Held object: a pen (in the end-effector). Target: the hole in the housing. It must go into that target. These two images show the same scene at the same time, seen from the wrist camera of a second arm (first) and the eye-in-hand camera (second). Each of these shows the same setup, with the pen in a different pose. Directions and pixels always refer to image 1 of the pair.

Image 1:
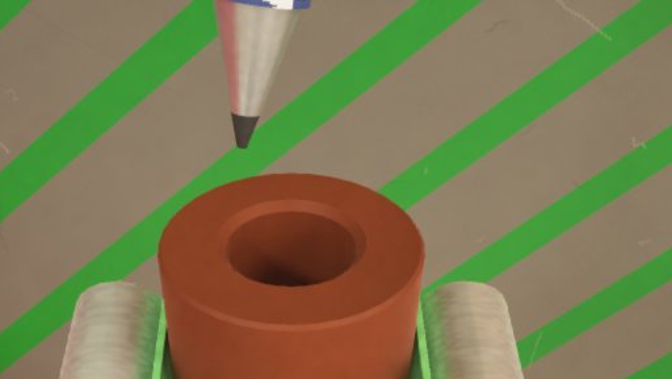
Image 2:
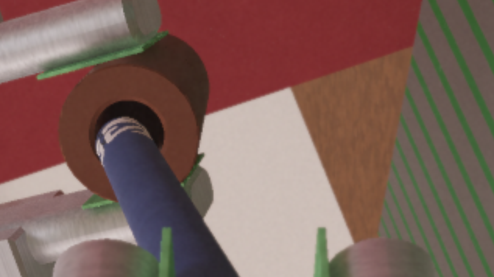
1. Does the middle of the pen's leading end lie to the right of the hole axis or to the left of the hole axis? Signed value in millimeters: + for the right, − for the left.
-4.5
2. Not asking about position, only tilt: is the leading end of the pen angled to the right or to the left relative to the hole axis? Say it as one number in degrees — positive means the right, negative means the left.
-8
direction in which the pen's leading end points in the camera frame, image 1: [-0.13, 0.87, 0.47]

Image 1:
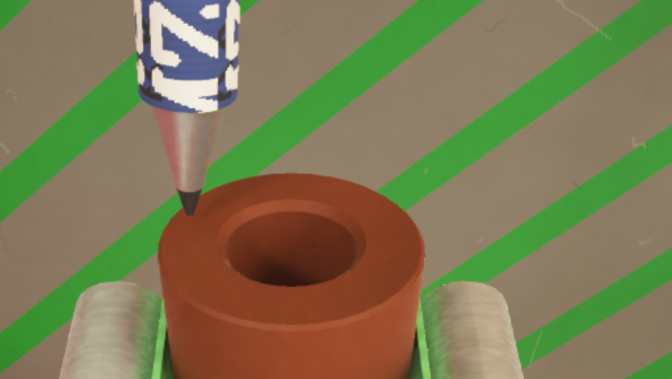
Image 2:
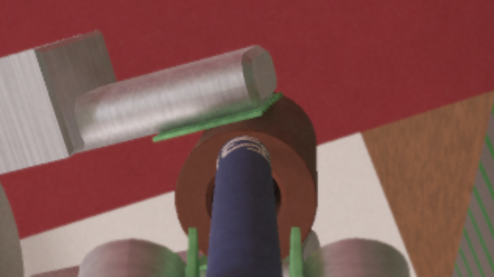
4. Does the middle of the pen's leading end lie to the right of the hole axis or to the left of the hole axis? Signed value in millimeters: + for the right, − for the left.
-9.9
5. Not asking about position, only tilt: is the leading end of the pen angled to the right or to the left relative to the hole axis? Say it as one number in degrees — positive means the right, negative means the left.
-4
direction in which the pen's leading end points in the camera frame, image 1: [-0.07, 0.78, 0.62]
